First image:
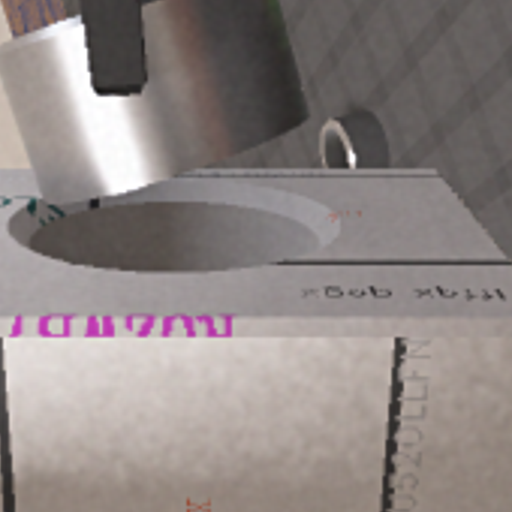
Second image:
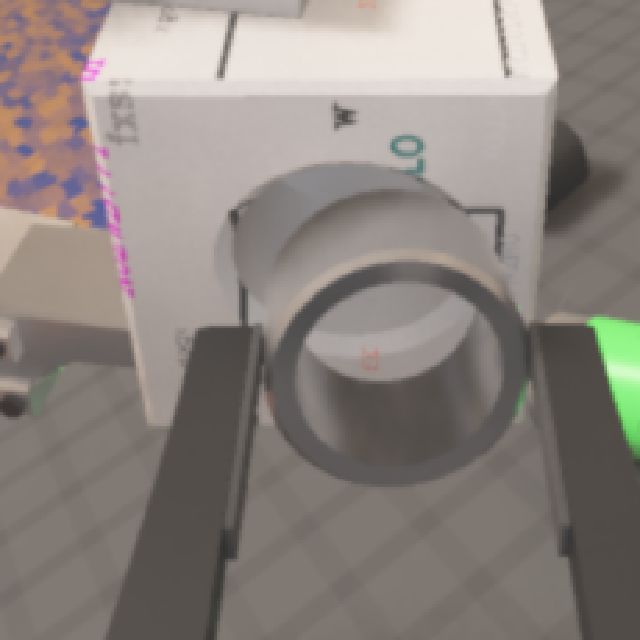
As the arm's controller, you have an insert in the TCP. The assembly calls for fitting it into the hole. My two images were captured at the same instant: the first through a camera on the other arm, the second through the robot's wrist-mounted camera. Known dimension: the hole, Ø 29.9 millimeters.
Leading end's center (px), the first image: (175, 156)
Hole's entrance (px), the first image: (174, 220)
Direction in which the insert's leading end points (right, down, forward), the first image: [0.30, 0.90, 0.32]
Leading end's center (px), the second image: (385, 300)
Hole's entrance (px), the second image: (349, 266)
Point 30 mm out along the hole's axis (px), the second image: (341, 484)
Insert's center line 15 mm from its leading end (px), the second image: (399, 371)
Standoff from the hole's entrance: 5.5 mm
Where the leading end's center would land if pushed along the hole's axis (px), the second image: (386, 266)
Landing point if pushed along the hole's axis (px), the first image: (175, 208)

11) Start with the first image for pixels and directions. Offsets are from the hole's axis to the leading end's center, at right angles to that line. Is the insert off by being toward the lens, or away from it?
Away from the lens, 4.5 mm.

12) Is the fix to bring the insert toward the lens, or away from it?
Toward the lens, 4.5 mm.

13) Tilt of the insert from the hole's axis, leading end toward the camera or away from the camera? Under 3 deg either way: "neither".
Toward

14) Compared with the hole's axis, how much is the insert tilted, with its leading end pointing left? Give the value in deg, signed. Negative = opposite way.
-18

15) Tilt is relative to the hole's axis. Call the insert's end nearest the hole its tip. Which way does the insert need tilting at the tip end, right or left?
Left

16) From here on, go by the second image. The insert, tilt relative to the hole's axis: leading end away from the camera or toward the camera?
Away

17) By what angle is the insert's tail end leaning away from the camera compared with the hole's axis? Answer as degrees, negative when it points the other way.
-18
